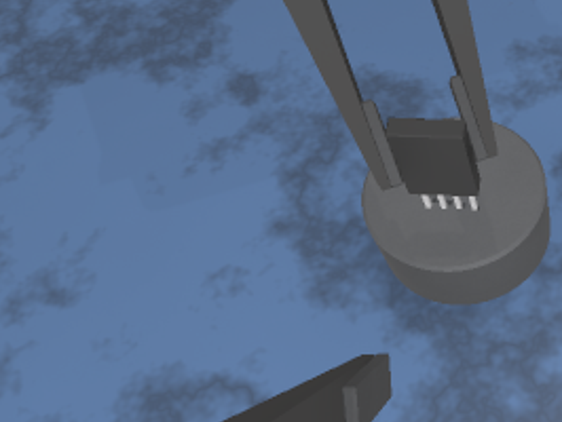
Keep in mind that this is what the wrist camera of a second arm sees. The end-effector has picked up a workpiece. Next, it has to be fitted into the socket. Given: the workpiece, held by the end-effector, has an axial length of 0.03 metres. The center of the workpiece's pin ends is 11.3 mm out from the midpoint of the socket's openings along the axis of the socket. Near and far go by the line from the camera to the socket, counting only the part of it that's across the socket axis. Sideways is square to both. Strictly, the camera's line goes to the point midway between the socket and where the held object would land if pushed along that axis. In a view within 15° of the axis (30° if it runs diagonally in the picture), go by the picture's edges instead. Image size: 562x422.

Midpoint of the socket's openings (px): (455, 203)
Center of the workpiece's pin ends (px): (452, 207)
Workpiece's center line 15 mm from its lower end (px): (439, 170)
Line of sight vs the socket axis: 33°
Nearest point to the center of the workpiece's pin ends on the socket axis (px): (447, 178)
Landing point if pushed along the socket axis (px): (460, 231)
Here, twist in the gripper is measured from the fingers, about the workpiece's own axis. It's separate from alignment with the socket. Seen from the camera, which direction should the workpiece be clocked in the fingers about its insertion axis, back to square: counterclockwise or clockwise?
counterclockwise
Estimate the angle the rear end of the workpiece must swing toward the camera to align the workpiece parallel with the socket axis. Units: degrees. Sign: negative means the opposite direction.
0
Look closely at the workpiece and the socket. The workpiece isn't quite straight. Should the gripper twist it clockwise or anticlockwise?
clockwise
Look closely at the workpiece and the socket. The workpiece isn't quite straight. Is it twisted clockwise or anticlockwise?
anticlockwise
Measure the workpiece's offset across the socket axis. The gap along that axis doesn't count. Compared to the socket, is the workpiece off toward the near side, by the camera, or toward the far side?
Toward the near side, 8.0 mm.
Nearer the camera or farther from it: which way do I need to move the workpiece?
Farther from it.
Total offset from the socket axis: 8.1 mm
